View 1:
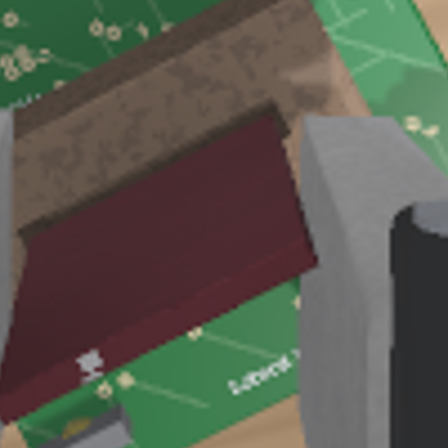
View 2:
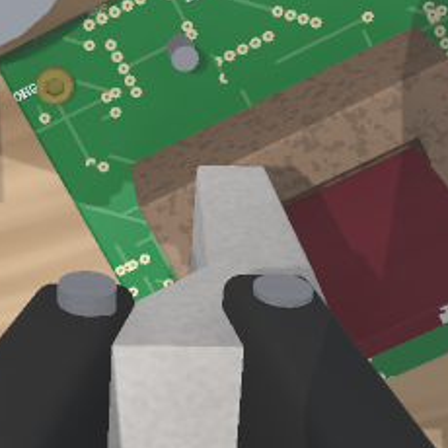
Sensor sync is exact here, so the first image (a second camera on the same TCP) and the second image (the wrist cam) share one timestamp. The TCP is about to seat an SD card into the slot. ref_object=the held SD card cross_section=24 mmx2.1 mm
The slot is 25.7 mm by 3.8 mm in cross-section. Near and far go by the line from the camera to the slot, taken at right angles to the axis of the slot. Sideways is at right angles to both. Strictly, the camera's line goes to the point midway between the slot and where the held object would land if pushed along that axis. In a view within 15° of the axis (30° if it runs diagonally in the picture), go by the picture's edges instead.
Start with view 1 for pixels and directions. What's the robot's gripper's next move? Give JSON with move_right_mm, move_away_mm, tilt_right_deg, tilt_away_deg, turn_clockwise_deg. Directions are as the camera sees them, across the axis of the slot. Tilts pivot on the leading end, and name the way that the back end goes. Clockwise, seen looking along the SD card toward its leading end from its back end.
{"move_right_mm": -0.2, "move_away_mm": -0.2, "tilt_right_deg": 0, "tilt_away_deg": 0, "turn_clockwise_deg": 0}
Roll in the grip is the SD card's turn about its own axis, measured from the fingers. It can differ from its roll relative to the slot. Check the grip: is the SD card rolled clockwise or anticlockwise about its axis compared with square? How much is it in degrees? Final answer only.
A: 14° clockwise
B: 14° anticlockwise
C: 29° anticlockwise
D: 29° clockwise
C
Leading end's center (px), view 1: (155, 185)
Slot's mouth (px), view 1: (153, 182)
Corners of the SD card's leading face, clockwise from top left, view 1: (31, 237), (269, 112), (281, 133), (42, 257)
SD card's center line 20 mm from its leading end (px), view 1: (154, 268)
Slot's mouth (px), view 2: (323, 198)
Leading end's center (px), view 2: (322, 197)
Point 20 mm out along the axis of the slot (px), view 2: (368, 276)
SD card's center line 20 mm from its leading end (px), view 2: (367, 275)
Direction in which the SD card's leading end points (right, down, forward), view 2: [0.02, -0.29, 0.96]
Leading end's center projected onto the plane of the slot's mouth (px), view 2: (322, 196)
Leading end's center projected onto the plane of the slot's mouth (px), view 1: (155, 185)
